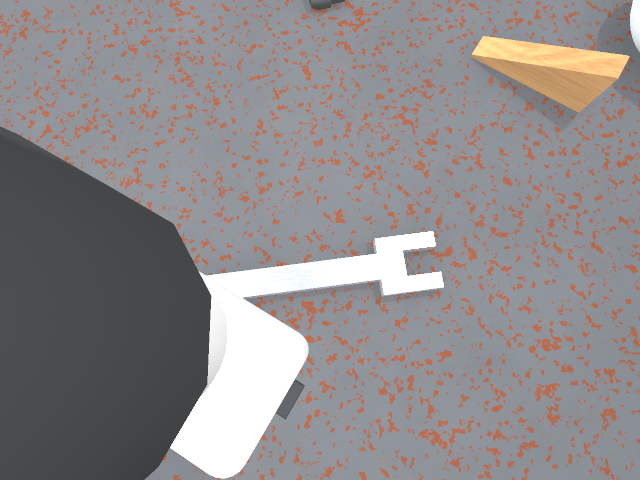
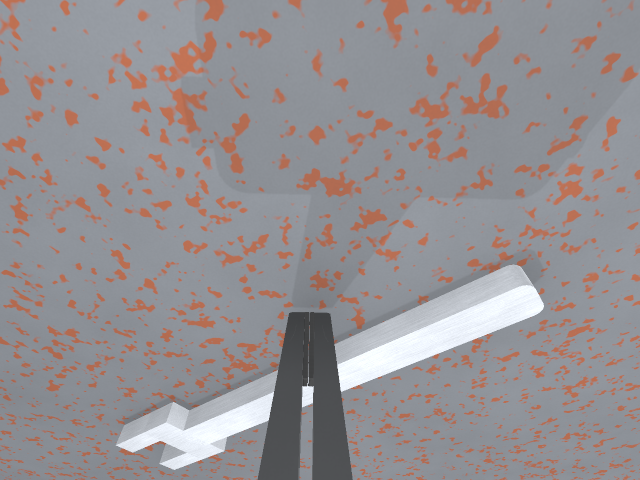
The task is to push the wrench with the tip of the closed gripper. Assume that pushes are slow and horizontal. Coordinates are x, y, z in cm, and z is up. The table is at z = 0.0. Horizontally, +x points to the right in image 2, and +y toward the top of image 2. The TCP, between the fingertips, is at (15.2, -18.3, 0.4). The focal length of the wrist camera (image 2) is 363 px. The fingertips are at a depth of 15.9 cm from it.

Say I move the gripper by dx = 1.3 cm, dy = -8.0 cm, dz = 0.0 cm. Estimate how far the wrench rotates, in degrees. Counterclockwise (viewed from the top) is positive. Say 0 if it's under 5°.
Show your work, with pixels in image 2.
The push goes from (309, 315) to (334, 409).
In image 2, it goes mostly down.
The center of mass is at (281, 392).
The push's line passes right of the center of mass.
Pushing down, right of the center of mass, turns it clockwise.
Answer: -26
